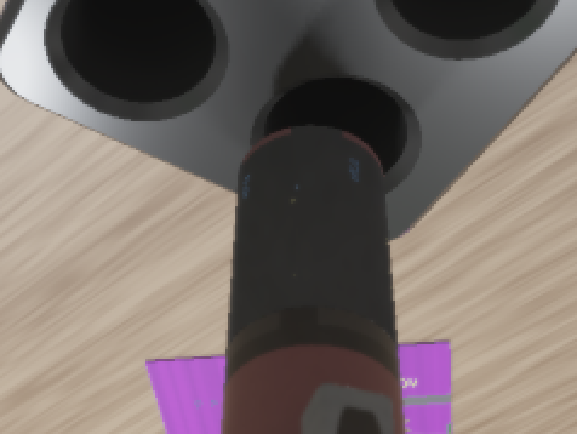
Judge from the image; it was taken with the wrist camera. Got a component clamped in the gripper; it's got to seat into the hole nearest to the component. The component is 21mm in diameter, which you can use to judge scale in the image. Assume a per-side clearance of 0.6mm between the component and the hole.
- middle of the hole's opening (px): (335, 144)
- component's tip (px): (310, 181)
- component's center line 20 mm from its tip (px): (311, 282)
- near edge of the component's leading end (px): (308, 123)
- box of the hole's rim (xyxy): [263, 85, 408, 197]
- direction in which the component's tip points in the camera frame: [0.00, -0.66, 0.75]
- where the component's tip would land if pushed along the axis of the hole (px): (310, 134)
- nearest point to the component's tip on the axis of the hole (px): (337, 191)
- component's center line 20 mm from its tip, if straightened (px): (311, 282)
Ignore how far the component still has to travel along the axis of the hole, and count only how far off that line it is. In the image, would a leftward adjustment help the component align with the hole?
No
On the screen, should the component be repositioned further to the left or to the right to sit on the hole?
It should be repositioned further to the right.
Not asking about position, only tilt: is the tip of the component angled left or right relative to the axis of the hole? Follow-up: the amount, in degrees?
0°
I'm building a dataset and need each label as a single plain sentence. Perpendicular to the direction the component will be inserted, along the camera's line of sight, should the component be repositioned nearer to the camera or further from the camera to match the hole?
It should be repositioned further from the camera.
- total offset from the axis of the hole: 4.3 mm
